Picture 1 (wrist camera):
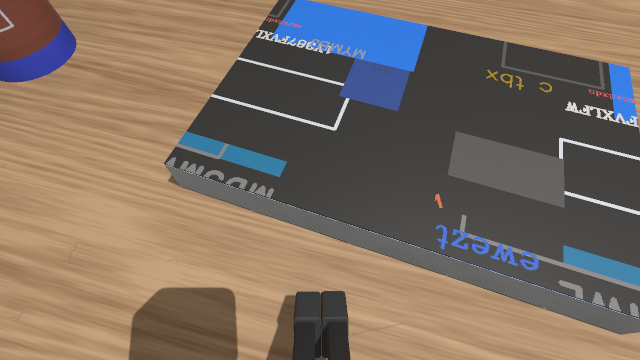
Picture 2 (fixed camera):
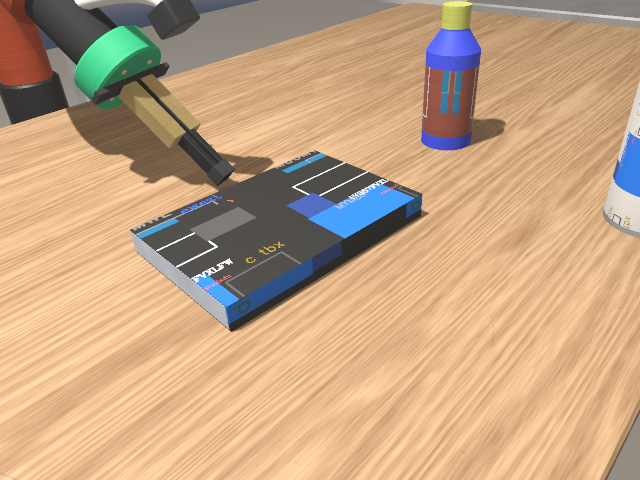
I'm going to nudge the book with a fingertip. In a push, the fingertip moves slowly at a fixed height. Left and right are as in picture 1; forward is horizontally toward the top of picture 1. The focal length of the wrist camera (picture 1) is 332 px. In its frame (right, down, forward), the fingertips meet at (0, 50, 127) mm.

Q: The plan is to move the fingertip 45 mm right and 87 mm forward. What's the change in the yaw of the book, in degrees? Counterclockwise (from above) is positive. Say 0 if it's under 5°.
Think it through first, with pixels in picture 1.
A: The push goes from (320, 309) to (408, 130).
In picture 1, it goes mostly up.
The center of mass is at (412, 125).
The push's line passes through the center of mass.
Pushing up, through the center of mass, slides it with almost no turn.
Answer: 0
